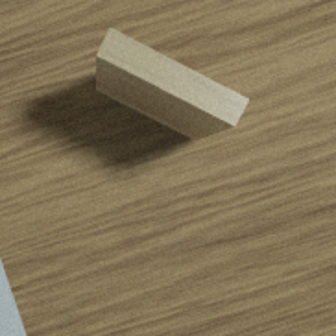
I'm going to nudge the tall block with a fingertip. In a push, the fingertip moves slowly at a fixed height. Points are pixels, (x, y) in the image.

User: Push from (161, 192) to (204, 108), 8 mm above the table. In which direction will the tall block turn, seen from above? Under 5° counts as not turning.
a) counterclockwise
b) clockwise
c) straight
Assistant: a
